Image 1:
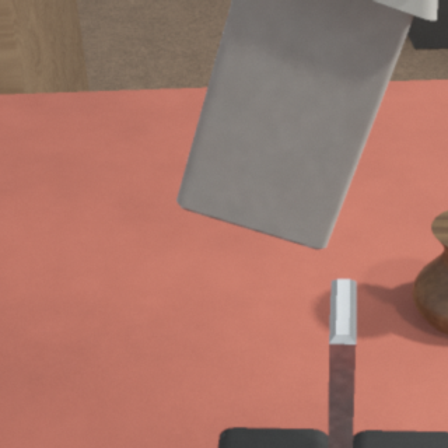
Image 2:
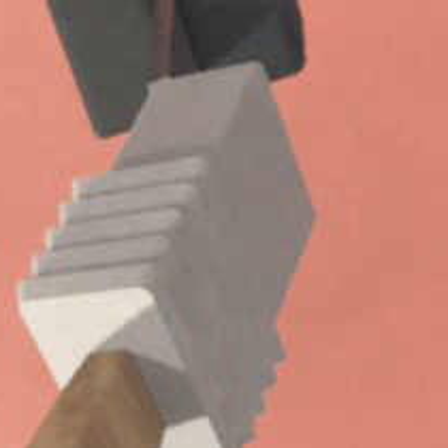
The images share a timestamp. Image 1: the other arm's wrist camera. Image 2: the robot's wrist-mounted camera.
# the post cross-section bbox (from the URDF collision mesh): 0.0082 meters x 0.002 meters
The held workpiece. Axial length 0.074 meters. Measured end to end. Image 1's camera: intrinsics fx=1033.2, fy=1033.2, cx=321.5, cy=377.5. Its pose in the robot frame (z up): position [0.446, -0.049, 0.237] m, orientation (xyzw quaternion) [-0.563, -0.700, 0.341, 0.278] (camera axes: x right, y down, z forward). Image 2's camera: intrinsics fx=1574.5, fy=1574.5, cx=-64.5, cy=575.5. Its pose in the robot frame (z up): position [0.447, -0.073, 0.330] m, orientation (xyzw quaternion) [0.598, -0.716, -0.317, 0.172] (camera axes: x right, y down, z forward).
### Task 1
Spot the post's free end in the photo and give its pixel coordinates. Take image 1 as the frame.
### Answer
(343,305)

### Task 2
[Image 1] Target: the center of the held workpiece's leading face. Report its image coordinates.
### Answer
(257,180)

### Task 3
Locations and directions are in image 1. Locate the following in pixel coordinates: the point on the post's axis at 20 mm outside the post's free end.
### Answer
(348,44)

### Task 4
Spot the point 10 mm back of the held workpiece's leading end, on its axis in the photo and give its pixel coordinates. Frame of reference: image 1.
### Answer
(302,41)

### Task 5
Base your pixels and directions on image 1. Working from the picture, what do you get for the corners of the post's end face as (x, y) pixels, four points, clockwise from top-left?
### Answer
(337,279), (350,279), (349,334), (335,334)

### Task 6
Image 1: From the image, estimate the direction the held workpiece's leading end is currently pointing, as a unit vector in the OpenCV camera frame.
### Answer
[-0.32, 0.79, 0.53]

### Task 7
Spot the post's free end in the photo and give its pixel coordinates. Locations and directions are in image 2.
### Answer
(171,123)

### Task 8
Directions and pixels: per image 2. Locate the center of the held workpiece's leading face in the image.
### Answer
(237,151)

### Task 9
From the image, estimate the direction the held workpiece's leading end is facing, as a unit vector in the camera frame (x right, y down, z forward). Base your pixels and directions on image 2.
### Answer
[0.38, -0.75, 0.55]

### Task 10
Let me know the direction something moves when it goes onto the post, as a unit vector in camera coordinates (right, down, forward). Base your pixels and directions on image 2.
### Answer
[0.14, -0.64, 0.75]

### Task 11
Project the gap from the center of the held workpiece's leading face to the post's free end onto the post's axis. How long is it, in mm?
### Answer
10 mm

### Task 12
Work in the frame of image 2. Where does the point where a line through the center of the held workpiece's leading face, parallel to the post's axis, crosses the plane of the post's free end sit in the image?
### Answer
(236,100)

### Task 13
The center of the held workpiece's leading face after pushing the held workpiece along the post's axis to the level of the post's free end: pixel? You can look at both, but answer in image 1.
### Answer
(262,304)

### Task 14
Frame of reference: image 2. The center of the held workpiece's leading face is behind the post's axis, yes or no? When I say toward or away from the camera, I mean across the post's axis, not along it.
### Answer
No

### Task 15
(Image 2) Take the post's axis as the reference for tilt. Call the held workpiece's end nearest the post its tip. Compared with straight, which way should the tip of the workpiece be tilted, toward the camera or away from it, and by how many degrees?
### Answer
Away from the camera, 12°

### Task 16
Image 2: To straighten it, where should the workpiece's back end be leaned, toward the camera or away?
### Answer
It should be leaned toward the camera.

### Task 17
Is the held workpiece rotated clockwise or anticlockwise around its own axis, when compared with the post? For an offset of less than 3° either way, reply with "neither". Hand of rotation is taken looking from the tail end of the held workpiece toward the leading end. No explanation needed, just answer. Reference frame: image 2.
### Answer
neither

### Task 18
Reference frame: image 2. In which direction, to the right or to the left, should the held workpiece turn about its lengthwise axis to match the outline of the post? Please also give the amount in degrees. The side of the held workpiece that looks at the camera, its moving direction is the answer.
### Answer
1° right

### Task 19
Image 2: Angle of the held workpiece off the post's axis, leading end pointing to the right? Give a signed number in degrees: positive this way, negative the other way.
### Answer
+15

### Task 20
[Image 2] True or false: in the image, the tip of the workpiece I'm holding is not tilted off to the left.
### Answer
True

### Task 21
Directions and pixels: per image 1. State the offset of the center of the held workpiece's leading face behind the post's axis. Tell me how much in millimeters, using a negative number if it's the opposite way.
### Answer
0
